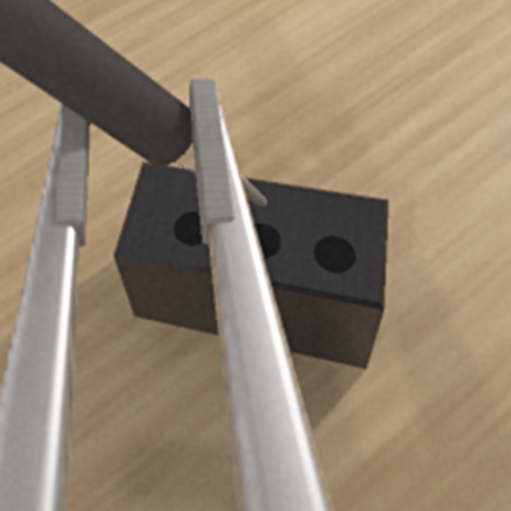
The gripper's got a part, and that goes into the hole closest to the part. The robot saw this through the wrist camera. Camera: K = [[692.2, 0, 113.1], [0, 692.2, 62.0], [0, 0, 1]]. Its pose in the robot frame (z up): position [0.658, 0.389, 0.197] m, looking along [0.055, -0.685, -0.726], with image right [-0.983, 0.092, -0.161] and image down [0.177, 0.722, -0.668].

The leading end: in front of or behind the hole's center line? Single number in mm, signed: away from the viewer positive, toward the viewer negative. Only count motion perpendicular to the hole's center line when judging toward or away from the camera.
0
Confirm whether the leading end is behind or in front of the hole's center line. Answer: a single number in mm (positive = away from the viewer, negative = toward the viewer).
0
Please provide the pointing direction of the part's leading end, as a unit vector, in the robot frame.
[-0.55, 0.08, -0.83]
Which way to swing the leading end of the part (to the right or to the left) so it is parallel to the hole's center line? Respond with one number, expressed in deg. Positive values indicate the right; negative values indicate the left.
-33
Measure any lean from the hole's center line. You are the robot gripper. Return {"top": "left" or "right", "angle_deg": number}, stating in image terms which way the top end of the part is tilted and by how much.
{"top": "left", "angle_deg": 33}
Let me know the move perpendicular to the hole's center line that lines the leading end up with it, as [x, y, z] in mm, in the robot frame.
[0.6, -0.3, 0.0]
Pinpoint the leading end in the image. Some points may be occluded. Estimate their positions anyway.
(263, 202)
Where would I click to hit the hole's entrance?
(261, 240)
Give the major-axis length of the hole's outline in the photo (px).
40 px
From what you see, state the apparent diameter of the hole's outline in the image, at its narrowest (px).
35 px
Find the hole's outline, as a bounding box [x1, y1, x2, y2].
[241, 223, 281, 259]
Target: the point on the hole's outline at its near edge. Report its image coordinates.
(261, 259)
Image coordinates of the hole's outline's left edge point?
(241, 240)
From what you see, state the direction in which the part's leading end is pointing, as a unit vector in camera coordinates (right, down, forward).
[0.68, 0.51, 0.52]
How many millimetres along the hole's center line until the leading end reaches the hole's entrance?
18 mm
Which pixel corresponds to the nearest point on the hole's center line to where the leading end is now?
(260, 202)
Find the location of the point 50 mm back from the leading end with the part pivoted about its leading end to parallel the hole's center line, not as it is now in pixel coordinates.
(262, 52)
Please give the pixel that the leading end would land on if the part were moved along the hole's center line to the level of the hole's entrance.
(264, 241)
